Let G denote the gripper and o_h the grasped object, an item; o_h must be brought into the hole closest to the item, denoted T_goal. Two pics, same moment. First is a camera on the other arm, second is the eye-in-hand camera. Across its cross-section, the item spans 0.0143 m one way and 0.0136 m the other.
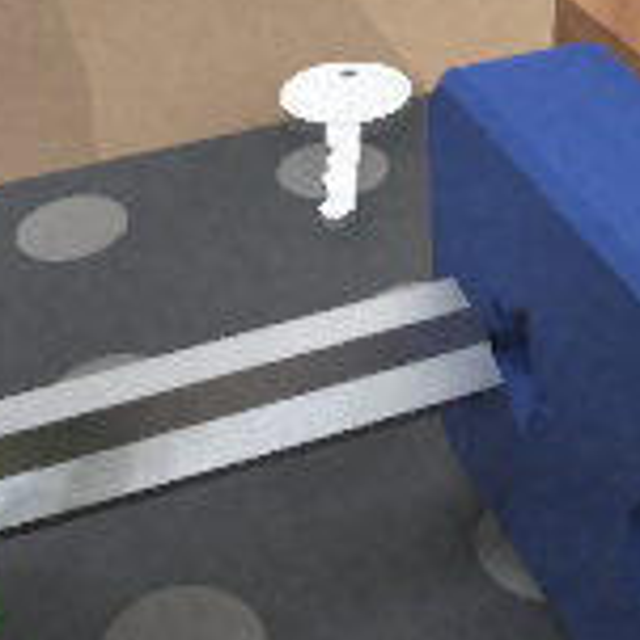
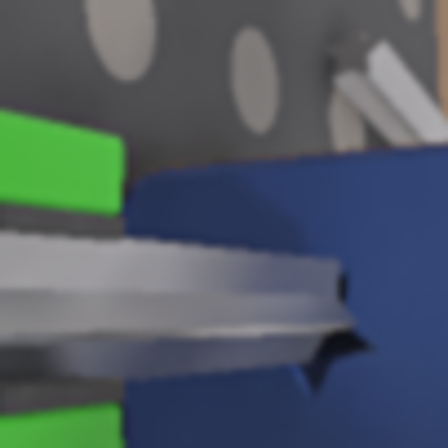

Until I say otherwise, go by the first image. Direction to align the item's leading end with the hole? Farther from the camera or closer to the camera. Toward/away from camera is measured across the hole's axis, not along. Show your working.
The first image: tip at (474, 340), hole at (511, 359)
The second image: tip at (309, 306), hole at (309, 330)
Let g be the gap along the axis, d the offset away from the first image's camera, and s the offset downward in the first image
s ≈ -3.2 mm
In the first image it looks 3.3 mm out along the axis: 0.94 g + 0.33 d = 3.3
In the second image it looks -3.2 mm across the axis (down is positive): -0.74 d + 0.67 s = -3.2
Solving: g = 3.0 mm, d = 1.4 mm
So: Closer
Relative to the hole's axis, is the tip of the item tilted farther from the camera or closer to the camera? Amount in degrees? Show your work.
If it were straight, the item would be seen about 72° from end-on
It's seen about 72° from end-on
Its back end leans 72 - 72 = 0°
So: 0°
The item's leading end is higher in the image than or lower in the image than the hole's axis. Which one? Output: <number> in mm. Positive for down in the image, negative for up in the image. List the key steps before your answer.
Tip at (474, 340), hole at (511, 359)
Gap along the axis ≈ 3.0 mm
Pushed straight in, it lands at (499, 332)
Its miss has a component of 28.6 px up in the image
Scale that way ≈ 9.04 px/mm
Offset = 28.6 / 9.04 = 3.2 mm
So: -3.2
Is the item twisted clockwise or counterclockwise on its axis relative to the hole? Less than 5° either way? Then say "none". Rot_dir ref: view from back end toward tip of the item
none
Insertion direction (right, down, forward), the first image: [0.90, -0.25, 0.35]
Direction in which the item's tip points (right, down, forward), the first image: [0.90, -0.25, 0.35]
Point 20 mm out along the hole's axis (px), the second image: (246, 332)
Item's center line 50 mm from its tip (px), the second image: (110, 304)
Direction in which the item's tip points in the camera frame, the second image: [0.35, 0.00, 0.94]
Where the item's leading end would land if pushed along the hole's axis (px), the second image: (317, 306)
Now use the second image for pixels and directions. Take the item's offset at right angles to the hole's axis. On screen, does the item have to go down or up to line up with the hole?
Down
